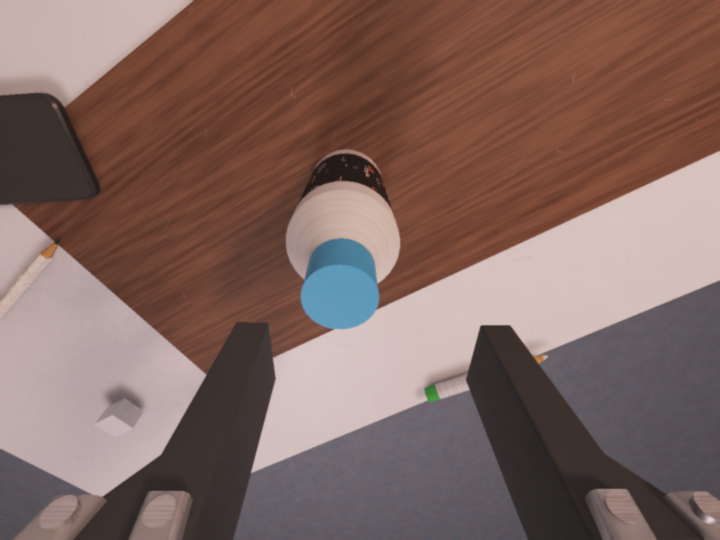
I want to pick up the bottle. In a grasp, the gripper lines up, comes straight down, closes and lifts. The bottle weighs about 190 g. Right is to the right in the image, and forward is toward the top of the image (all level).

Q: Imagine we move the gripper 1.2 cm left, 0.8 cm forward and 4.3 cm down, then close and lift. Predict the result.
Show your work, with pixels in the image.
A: Open fingertips: (262, 264) and (413, 266)
Their height above the table: 12.4 cm
Way in: clear.
The fingers overlap it by 2.3 cm from their tips.
Width at the pads: 2.7 cm
Once gripped, the pads press on it head-on.
Weight: about 190 g
Center of mass: (344, 216), 0.1 cm horizontally from the middle of where it's gripped
The pads can hold that.
Answer: It's held firmly, and lifts cleanly.
